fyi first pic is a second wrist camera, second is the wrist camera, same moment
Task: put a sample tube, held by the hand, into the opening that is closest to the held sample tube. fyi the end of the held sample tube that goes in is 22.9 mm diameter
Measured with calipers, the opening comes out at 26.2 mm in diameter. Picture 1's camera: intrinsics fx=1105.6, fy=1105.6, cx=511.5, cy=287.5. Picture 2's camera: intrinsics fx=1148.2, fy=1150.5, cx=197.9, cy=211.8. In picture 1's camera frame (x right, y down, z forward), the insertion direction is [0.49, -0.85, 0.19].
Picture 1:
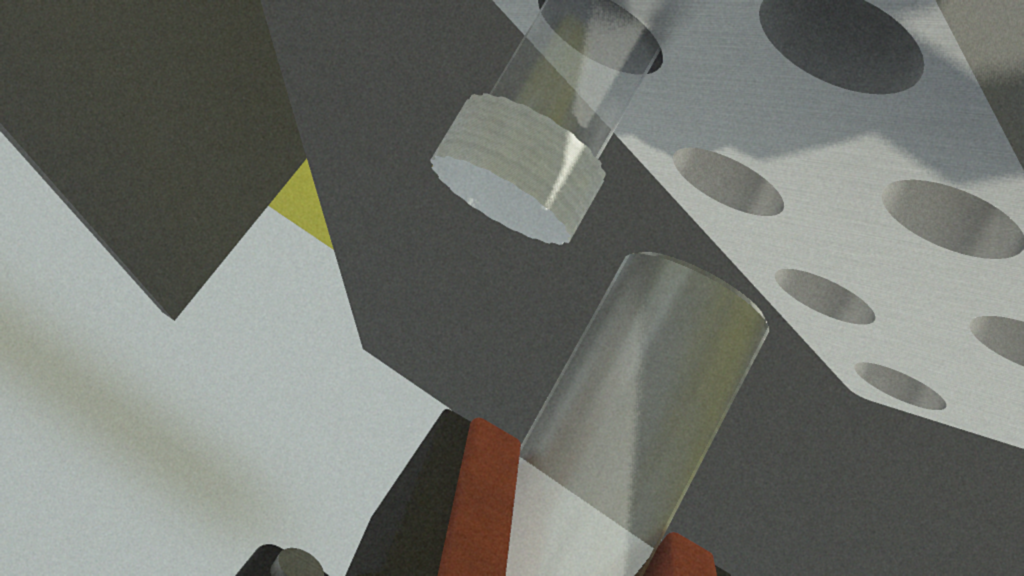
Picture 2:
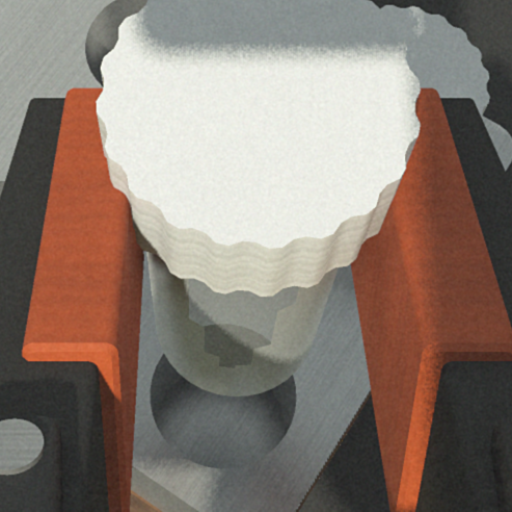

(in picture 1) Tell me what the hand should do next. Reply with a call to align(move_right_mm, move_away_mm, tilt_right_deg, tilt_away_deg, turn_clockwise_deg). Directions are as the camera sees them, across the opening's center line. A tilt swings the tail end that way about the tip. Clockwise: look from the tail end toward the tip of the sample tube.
align(1.0, -0.3, 0, 0, 0)
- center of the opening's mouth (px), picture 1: (839, 42)
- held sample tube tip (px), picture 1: (698, 290)
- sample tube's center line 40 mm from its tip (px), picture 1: (564, 540)
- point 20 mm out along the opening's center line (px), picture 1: (780, 151)
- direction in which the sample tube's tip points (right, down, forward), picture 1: [0.49, -0.85, 0.19]
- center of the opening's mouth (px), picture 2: (223, 394)
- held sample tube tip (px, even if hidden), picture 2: (235, 318)
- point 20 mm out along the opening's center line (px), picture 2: (225, 366)
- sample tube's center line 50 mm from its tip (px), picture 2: (250, 176)
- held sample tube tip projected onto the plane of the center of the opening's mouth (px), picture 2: (228, 391)
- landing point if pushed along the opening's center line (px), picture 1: (832, 40)
